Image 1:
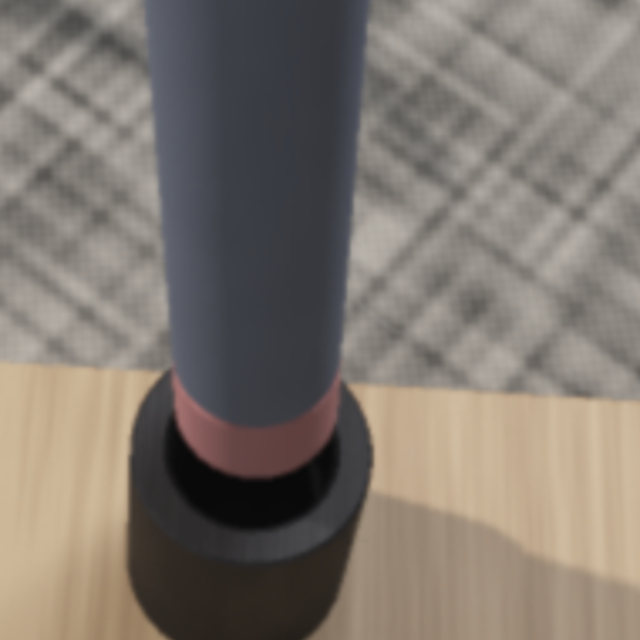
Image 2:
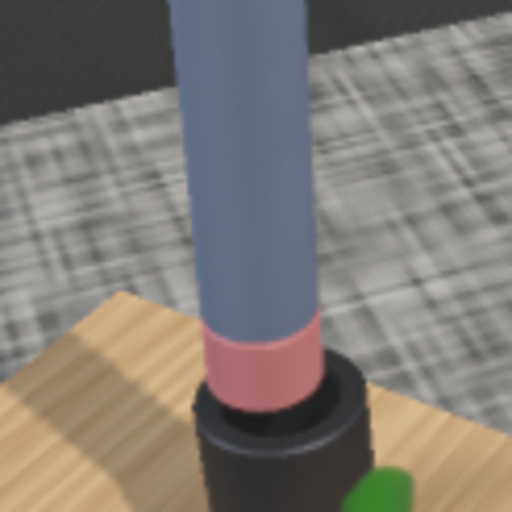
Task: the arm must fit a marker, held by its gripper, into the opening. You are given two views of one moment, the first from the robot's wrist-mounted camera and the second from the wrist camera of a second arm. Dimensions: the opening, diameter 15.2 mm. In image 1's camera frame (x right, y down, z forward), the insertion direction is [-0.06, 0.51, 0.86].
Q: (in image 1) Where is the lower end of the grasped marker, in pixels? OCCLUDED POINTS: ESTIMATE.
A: [256, 406]

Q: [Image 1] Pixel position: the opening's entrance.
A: [252, 448]

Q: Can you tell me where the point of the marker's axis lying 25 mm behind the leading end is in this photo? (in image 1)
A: [256, 276]

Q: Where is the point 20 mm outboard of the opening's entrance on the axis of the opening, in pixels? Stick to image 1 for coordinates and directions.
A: [266, 353]

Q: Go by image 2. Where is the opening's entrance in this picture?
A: [279, 394]

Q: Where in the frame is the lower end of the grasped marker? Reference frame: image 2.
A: [265, 377]

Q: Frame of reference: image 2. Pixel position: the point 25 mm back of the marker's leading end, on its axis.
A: [253, 218]

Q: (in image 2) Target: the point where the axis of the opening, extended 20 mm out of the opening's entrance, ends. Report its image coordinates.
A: [262, 269]

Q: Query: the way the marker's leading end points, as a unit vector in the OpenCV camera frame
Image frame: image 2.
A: [-0.03, 0.82, 0.58]

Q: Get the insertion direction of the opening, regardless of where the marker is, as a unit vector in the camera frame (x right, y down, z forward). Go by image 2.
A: [0.03, 0.83, 0.55]

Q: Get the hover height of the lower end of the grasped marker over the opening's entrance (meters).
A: 0.0045

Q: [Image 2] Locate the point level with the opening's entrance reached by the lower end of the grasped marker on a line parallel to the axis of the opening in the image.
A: [268, 404]

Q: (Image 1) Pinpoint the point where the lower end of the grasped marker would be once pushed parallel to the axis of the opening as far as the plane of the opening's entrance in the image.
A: [253, 426]

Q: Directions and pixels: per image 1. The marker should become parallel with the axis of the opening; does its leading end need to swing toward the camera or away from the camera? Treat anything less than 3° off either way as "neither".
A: neither

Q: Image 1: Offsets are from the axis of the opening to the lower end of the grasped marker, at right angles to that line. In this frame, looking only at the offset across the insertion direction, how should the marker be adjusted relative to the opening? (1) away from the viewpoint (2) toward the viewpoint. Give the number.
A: 2

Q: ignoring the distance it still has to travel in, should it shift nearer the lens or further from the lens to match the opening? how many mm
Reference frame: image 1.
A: nearer the lens, 2.2 mm

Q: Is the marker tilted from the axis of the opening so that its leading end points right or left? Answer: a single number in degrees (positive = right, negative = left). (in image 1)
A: 4

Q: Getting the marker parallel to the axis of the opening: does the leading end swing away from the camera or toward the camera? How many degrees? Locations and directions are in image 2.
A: 2° toward

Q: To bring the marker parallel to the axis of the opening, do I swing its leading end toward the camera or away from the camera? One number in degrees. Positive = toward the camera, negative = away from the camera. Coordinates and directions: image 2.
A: 2
